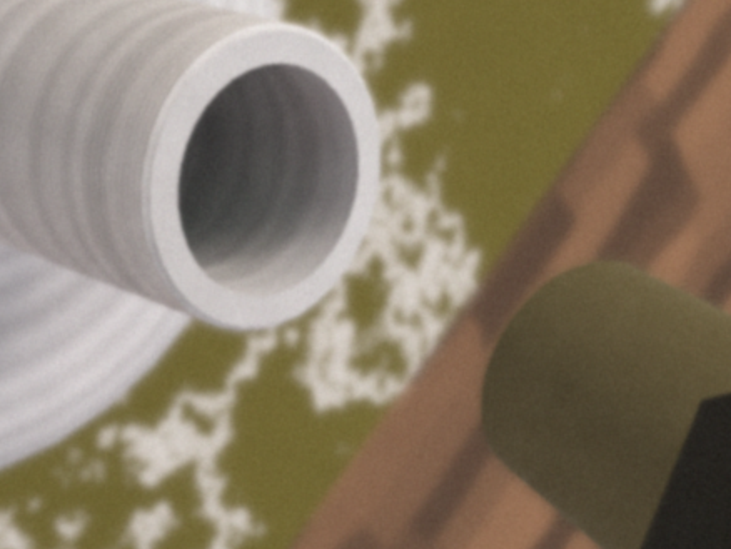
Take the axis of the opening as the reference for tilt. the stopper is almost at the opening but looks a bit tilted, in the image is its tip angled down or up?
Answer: its tip is angled up.

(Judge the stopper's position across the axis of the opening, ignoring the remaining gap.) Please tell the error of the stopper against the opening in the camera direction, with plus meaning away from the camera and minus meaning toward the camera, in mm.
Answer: -3.4 mm

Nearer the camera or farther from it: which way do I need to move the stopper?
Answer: Farther from it.

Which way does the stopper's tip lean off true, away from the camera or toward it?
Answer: Away

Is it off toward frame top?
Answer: No

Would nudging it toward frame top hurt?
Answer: No
